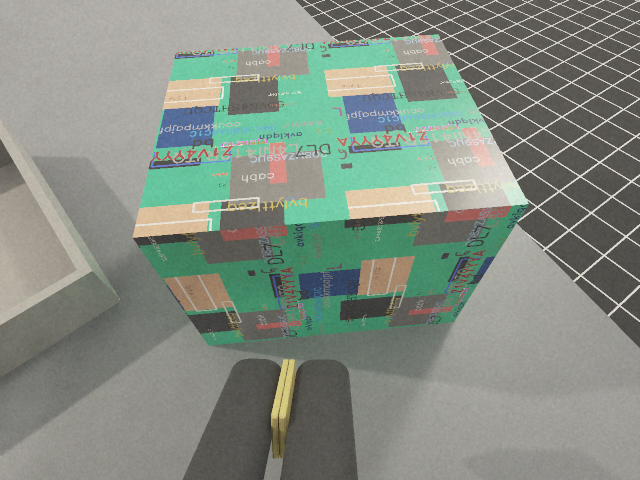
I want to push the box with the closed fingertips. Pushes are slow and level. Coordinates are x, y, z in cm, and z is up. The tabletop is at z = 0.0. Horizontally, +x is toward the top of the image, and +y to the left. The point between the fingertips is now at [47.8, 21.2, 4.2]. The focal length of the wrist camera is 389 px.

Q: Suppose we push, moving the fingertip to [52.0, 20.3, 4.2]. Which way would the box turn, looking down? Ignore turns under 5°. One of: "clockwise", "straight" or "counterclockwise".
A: straight
